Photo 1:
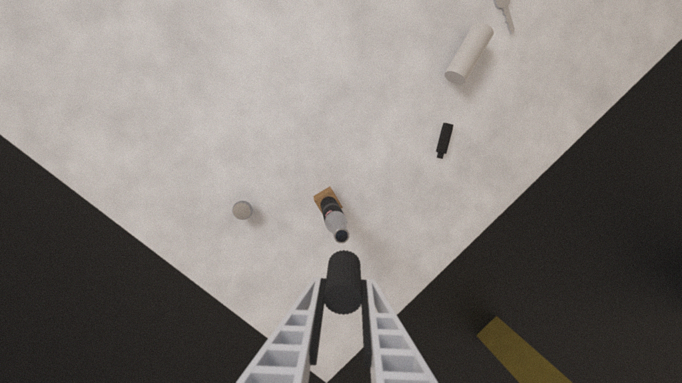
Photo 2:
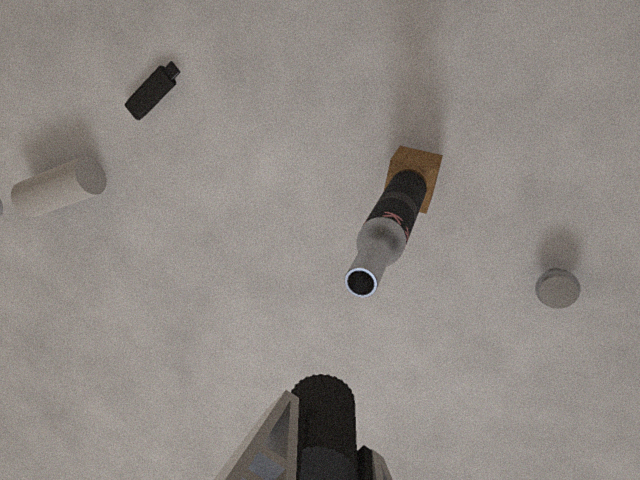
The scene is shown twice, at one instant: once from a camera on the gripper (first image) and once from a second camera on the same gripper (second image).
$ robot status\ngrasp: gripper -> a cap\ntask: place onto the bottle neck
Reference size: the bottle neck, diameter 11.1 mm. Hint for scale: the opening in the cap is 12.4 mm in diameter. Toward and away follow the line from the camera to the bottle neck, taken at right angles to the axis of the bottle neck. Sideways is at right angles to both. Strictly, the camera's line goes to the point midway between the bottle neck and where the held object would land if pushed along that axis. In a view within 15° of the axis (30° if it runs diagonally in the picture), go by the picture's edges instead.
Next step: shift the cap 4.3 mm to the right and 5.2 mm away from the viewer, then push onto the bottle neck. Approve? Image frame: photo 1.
Not yet. Swing the cap's rear end 13.0° to the right and 7.6° toward the viewer, pivoting on its leading end. Then make that move, and slide it straight on.

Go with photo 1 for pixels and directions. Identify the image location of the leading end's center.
(344, 263)

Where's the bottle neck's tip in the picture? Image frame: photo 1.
(341, 236)

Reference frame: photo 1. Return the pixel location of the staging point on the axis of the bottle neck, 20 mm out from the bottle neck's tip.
(346, 246)

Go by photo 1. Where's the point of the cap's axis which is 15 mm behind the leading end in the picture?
(343, 284)

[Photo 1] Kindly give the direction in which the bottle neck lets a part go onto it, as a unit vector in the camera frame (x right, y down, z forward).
[-0.13, -0.16, 0.98]

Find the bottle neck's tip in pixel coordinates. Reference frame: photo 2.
(360, 282)

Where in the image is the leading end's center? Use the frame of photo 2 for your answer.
(321, 401)

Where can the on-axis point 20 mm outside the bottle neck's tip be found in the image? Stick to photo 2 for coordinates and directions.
(345, 313)

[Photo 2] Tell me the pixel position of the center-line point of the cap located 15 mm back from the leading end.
(319, 445)

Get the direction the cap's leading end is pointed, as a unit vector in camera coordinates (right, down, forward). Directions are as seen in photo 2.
[0.04, -0.35, 0.93]

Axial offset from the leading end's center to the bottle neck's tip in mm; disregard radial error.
51.3 mm

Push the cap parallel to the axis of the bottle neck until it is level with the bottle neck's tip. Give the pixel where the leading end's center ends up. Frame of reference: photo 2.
(366, 300)

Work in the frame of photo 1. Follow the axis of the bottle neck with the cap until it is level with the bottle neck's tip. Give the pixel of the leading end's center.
(333, 231)

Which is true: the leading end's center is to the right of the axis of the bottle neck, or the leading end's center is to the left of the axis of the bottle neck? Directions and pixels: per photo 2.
right

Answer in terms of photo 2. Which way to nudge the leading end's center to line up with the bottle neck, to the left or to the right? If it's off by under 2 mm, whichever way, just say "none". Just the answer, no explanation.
left
